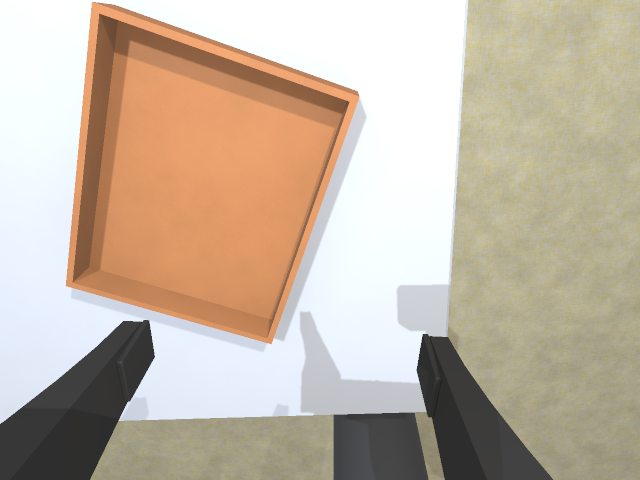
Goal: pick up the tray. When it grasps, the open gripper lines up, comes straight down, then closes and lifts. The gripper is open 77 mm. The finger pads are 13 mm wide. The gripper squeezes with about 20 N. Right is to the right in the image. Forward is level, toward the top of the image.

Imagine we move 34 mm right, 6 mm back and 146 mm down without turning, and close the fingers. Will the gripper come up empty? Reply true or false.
false

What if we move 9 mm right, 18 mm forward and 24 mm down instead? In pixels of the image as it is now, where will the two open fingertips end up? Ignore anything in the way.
[199, 247] and [439, 258]

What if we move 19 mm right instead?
[216, 339] and [485, 353]
